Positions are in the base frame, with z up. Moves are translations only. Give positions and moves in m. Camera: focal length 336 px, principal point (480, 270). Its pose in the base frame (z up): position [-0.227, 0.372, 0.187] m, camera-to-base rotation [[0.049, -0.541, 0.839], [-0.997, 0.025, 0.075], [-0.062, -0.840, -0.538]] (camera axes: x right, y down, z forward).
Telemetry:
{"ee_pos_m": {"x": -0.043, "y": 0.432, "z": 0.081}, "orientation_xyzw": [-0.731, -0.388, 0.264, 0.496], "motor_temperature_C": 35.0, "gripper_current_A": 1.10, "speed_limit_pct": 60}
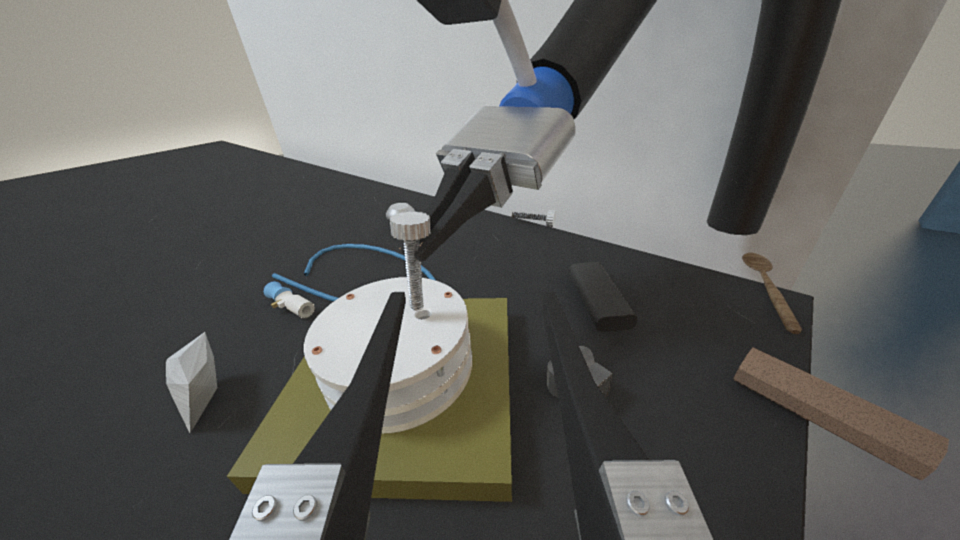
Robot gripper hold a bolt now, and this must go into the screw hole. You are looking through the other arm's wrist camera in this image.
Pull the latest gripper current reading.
1.10 A

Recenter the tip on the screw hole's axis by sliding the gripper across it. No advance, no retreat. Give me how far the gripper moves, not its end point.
{"x": 0.003, "y": -0.003, "z": 0.000}
